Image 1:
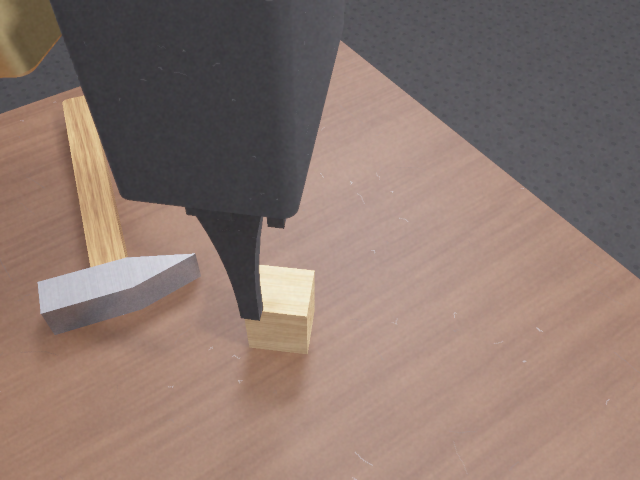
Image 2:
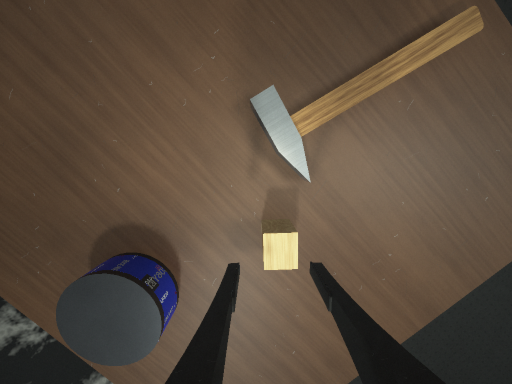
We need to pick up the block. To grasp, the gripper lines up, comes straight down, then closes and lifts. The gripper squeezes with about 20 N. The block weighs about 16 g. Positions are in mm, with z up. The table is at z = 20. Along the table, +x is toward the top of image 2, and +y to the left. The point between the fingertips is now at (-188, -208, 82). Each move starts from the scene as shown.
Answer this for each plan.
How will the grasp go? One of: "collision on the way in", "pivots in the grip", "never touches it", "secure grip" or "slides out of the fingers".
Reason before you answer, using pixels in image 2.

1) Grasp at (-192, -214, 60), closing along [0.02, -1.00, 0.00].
Open fingertips: (250, 256) and (308, 255)
Their height above the table: 40 mm
Way in: clear.
Between the pads: nothing. They close 4 mm short of it.
Answer: never touches it

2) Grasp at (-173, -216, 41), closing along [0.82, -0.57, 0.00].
Open fingertips: (263, 242) and (294, 201)
Their height above the table: 21 mm
Way in: a finger hits the block at (263, 251).
Answer: collision on the way in

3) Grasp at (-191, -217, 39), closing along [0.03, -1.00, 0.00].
Open fingertips: (253, 243) and (304, 241)
Their height above the table: 19 mm
Way in: clear.
The fingers overlap it by 16 mm from their tips.
Width at the pads: 25 mm
Once gripped, the pads press on it head-on.
Weight: about 16 g
Center of mass: (277, 242), 1 mm horizontally from the middle of where it's gripped
The pads can hold that.
Answer: secure grip

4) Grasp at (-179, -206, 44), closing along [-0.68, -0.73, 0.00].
Open fingertips: (246, 213) and (285, 248)
Their height above the table: 24 mm
Way in: a finger hits the block at (284, 258).
Answer: collision on the way in

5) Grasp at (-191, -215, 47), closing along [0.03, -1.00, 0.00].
Open fingertips: (251, 247) and (304, 245)
Their height above the table: 27 mm
Way in: clear.
The fingers overlap it by 8 mm from their tips.
Width at the pads: 25 mm
Once gripped, the pads press on it head-on.
Weight: about 16 g
Center of mass: (277, 242), 1 mm horizontally from the middle of where it's gripped
The pads can hold that.
Answer: secure grip

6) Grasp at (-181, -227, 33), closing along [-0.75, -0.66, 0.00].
Open fingertips: (273, 210) and (305, 246)
Their height above the table: 13 mm
Way in: clear.
The fingers overlap it by 22 mm from their tips.
They meet a corner or a slope.
That's too steep for friction to hold.
Answer: slides out of the fingers

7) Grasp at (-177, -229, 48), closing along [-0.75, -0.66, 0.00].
Open fingertips: (279, 211) and (313, 250)
Their height above the table: 28 mm
Way in: clear.
The fingers overlap it by 7 mm from their tips.
They meet a corner or a slope.
That's too steep for friction to hold.
Answer: slides out of the fingers

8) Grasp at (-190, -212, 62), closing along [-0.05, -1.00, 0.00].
Open fingertips: (247, 252) and (306, 255)
Their height above the table: 42 mm
Way in: clear.
Between the pads: nothing. They close 7 mm short of it.
Answer: never touches it
